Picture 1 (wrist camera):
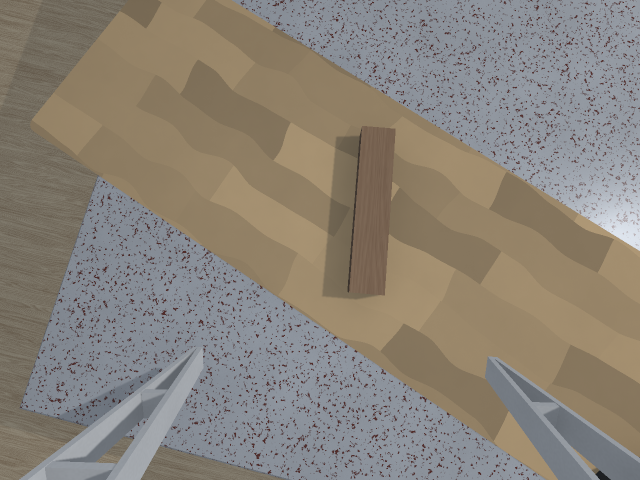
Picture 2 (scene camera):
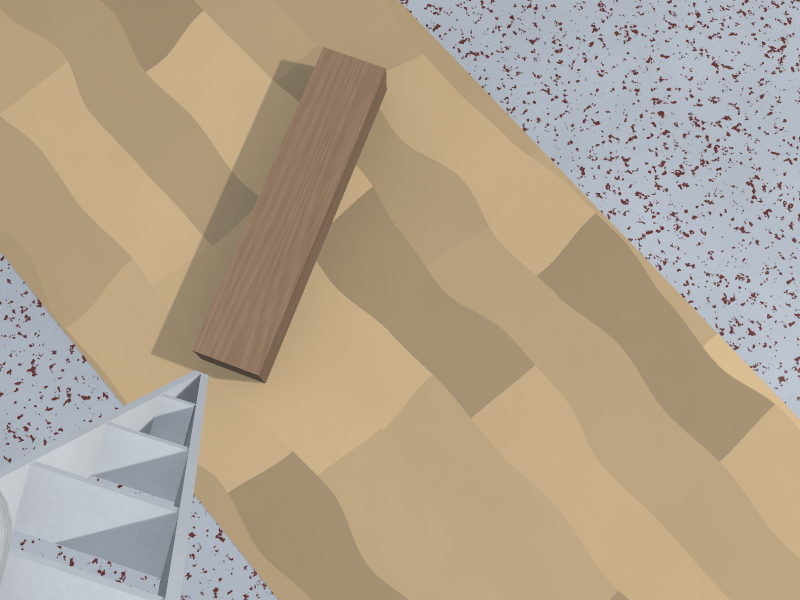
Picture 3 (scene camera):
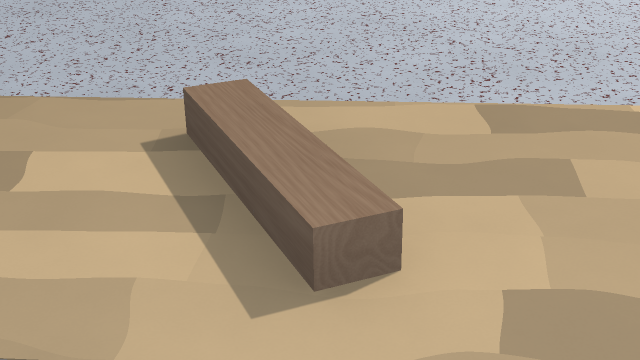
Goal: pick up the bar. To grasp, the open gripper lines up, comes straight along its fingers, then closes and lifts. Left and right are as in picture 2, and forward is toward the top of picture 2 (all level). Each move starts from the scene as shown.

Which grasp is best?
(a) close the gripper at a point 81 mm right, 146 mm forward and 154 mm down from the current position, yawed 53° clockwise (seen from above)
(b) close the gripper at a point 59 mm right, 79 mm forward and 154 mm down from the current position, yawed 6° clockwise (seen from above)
(b)

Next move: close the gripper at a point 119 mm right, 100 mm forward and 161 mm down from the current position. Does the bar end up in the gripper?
No

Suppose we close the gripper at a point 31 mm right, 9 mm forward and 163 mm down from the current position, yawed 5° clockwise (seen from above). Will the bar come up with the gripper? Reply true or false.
false

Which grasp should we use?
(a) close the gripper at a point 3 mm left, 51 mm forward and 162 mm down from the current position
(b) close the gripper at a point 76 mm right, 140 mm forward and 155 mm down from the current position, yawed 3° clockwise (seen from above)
(b)

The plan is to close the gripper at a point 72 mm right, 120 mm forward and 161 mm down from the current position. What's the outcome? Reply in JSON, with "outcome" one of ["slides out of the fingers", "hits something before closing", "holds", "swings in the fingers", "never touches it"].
{"outcome": "holds"}

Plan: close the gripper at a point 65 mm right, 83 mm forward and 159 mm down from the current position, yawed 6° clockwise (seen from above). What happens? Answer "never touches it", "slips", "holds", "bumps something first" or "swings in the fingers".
holds

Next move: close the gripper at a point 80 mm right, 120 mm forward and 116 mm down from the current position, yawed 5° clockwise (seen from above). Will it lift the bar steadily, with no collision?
No

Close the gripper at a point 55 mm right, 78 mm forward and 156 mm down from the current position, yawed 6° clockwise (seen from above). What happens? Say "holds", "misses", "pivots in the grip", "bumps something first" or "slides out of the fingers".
holds
